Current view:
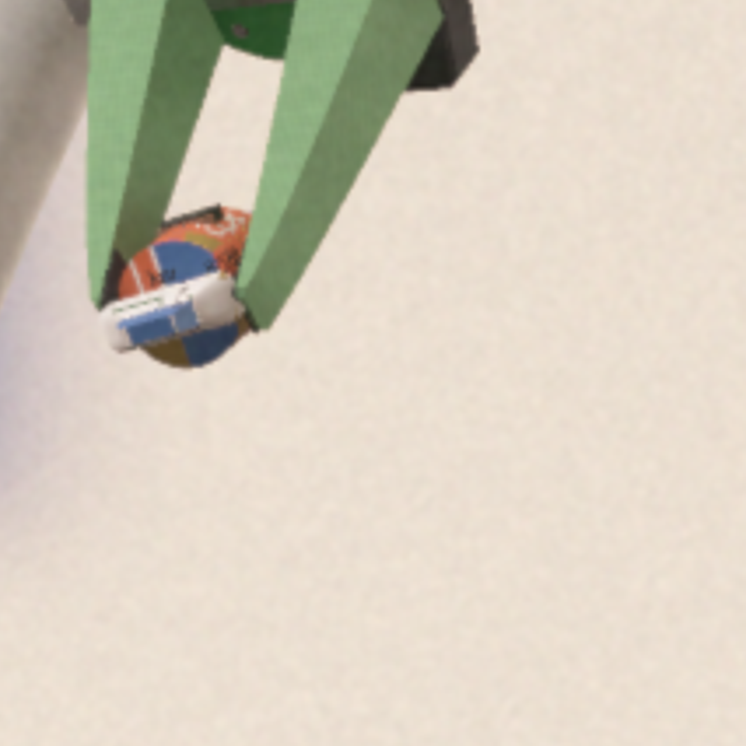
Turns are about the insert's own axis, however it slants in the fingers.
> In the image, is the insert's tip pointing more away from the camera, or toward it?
toward
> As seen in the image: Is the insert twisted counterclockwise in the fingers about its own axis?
yes
